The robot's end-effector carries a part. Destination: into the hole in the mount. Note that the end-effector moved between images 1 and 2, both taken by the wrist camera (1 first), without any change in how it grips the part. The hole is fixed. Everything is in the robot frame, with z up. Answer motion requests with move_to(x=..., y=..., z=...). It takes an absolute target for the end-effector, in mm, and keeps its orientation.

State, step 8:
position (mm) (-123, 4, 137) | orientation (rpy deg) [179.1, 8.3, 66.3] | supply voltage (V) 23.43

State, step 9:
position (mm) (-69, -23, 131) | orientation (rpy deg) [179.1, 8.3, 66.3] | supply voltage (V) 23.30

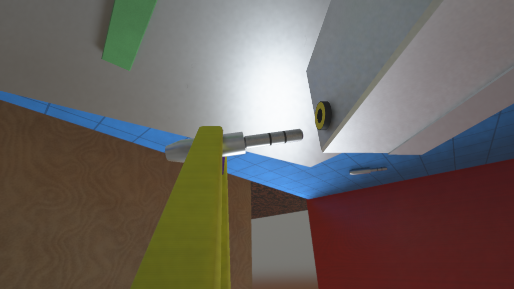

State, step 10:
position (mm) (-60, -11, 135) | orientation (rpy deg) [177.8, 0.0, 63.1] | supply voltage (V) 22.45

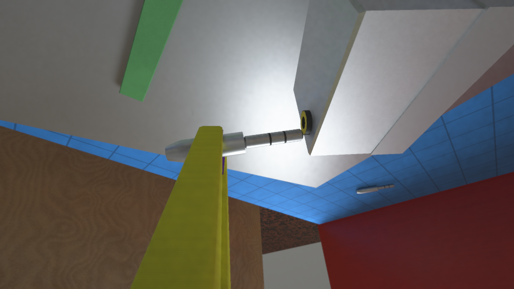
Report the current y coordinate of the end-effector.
-11 mm
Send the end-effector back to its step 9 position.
move_to(x=-69, y=-23, z=131)
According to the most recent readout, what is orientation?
[177.8, 0.0, 63.1]
